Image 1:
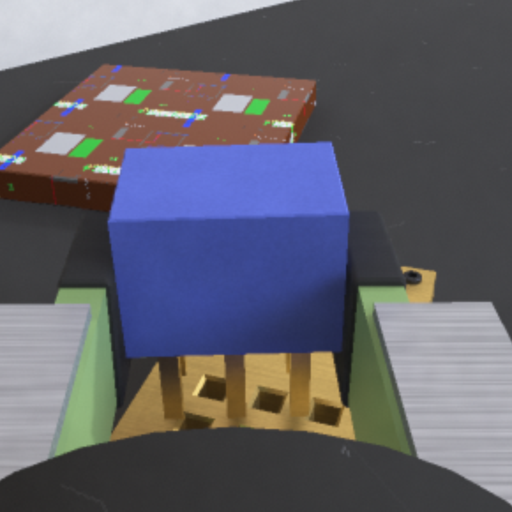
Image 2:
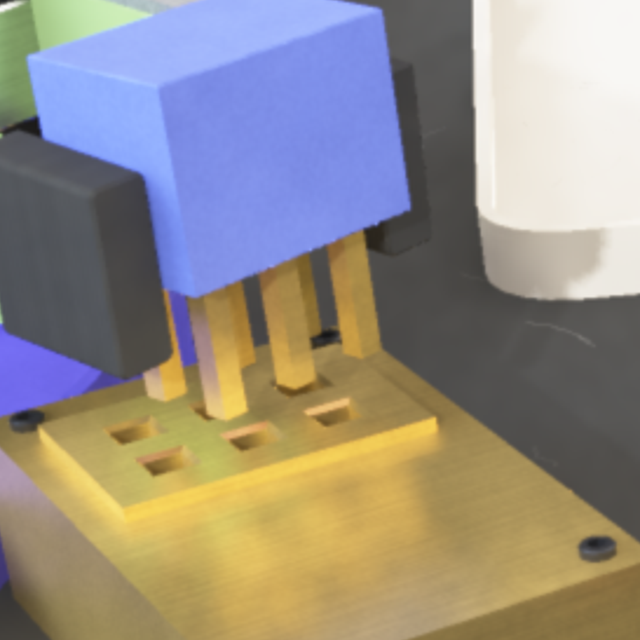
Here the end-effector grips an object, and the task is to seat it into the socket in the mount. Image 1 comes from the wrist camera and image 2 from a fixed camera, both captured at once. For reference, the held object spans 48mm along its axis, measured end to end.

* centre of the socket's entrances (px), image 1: [259, 419]
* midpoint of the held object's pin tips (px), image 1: [236, 389]
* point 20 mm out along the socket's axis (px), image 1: [259, 341]
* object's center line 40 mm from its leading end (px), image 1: [229, 217]
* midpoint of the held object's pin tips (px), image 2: [266, 372]
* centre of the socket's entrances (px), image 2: [236, 421]
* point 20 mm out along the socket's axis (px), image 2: [213, 285]
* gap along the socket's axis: 6.1 mm
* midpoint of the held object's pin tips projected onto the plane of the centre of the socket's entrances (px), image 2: [273, 413]
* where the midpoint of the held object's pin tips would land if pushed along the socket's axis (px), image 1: [237, 411]

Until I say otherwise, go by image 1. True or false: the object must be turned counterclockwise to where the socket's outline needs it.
False

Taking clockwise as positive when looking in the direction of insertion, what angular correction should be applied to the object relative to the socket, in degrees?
19°

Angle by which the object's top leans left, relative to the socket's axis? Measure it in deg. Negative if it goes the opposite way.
1

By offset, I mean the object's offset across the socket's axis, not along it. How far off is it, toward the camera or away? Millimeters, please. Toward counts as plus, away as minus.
-2.2 mm

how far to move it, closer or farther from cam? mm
closer, 2.2 mm

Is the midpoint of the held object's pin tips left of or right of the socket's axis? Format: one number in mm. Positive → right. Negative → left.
-4.5

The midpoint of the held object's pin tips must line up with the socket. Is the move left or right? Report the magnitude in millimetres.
right, 4.5 mm

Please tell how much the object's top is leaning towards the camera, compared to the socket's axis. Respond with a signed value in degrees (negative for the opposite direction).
1

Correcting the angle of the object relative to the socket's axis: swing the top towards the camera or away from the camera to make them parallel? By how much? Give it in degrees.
away, 1 deg

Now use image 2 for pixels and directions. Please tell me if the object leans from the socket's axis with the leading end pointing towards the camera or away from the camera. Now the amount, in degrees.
towards, 1 deg

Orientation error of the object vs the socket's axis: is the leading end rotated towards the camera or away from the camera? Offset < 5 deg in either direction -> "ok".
ok

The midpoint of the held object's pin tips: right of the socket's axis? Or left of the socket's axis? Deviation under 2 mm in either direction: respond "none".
right

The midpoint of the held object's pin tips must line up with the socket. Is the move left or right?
left

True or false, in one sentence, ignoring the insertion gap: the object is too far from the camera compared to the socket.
True, it is too far from the camera.

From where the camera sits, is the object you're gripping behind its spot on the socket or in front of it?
Behind
